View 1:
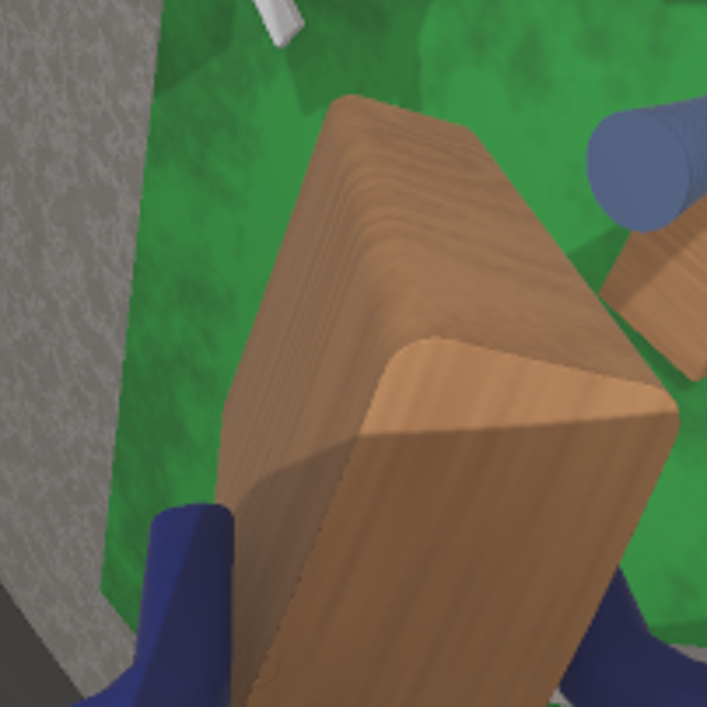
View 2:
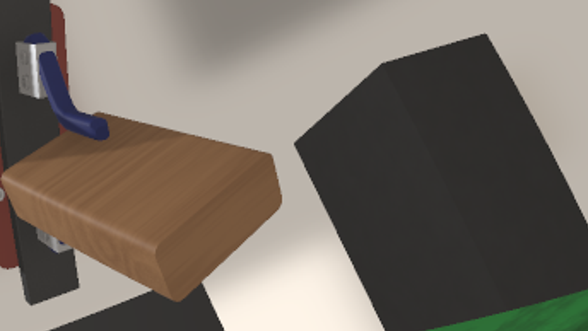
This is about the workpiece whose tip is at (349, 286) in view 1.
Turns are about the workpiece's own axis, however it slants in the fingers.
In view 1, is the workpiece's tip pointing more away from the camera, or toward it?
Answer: Away

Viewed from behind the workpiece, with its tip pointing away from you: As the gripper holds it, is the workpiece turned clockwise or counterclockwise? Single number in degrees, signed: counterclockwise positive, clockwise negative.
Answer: -18
